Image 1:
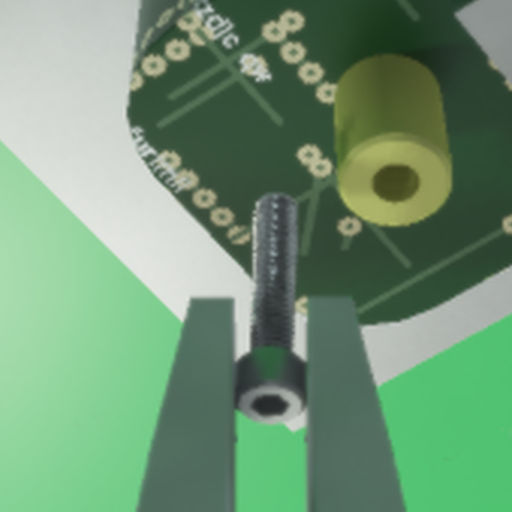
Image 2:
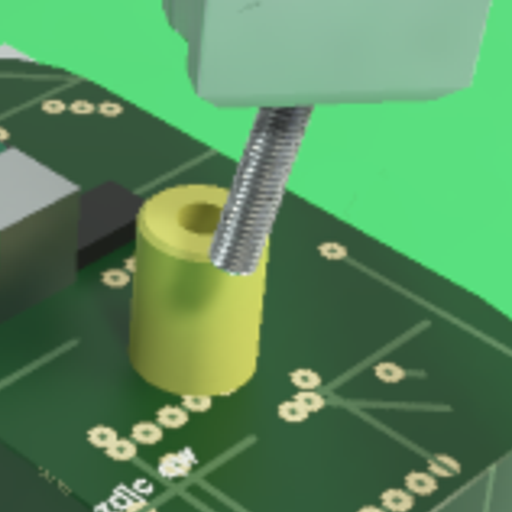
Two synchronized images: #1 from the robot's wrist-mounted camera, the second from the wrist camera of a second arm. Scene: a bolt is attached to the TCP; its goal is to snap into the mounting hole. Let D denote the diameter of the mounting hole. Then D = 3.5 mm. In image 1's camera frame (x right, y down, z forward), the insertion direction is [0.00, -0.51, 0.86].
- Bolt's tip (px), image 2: (232, 261)
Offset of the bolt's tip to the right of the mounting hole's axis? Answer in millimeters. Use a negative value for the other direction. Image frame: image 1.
-8.6
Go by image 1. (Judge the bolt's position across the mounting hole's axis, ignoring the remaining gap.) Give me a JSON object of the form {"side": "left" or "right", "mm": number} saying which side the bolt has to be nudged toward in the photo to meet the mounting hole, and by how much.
{"side": "right", "mm": 8.6}
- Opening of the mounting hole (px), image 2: (203, 218)
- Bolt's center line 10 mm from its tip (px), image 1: (272, 319)
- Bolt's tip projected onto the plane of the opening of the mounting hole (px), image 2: (228, 302)
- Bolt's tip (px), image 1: (276, 205)
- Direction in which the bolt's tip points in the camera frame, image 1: [0.03, -0.67, 0.74]
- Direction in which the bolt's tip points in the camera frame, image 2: [-0.21, 0.86, 0.46]
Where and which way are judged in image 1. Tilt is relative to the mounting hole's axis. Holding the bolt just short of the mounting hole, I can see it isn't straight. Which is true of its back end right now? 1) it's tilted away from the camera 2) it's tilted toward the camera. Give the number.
1
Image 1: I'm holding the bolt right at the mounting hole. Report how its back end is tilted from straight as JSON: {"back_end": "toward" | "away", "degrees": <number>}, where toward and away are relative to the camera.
{"back_end": "away", "degrees": 11.4}
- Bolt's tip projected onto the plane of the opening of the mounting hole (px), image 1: (276, 179)
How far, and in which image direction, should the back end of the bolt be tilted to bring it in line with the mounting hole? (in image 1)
2.2° to the right
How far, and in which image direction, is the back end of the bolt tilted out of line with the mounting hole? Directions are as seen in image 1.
2.2° to the left
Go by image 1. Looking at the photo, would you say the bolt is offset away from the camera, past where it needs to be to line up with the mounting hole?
No
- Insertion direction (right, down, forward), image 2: [-0.01, 0.89, 0.46]
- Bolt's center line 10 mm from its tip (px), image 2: (281, 121)
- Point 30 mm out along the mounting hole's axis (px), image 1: (426, 494)
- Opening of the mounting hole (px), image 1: (395, 183)
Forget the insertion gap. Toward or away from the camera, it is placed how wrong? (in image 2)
Too much toward the camera
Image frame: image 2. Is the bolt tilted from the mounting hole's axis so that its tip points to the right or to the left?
Left
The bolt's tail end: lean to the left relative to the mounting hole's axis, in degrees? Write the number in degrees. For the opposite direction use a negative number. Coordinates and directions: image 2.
-11.5
